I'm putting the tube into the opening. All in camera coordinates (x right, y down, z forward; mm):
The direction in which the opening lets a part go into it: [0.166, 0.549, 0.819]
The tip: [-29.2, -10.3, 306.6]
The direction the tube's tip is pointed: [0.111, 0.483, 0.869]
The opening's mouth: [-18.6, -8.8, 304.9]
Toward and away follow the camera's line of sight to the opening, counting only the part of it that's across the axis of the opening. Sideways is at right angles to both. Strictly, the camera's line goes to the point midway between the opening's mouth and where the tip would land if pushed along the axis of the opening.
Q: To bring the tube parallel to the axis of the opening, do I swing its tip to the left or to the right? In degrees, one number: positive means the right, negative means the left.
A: +1

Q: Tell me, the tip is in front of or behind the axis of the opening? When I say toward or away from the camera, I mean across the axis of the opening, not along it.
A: behind

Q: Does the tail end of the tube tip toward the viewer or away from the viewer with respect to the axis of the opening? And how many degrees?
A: toward, 6°

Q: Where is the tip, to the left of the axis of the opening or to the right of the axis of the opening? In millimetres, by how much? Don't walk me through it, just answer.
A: left, 9.1 mm
